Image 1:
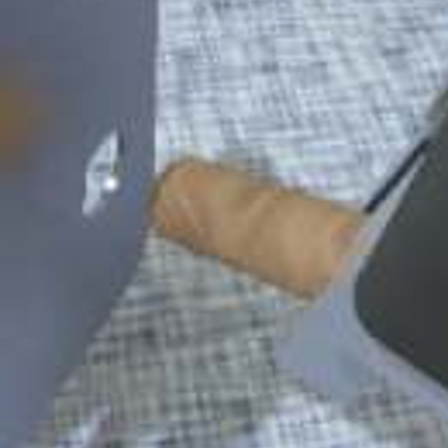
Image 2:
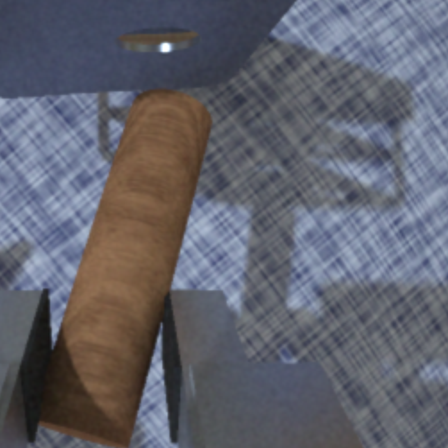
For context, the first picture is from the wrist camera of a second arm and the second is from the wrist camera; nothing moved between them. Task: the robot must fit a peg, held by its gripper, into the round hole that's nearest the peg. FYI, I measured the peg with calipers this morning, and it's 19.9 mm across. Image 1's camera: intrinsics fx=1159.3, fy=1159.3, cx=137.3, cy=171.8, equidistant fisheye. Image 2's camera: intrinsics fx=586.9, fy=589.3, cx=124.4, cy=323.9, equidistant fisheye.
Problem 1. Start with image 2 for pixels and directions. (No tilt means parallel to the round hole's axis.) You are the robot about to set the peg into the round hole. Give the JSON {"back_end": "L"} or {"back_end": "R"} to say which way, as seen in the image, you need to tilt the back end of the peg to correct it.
{"back_end": "R"}
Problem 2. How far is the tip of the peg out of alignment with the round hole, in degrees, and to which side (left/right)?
15 degrees, right
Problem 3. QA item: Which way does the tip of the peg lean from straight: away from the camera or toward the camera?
The tip leans 28° away from the camera.
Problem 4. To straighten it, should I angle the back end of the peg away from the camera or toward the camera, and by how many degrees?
Away from the camera, 28 degrees
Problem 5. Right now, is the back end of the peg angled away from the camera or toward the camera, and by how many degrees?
Toward the camera, 28 degrees
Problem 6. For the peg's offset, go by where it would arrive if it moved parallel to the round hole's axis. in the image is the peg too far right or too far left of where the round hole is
too far right
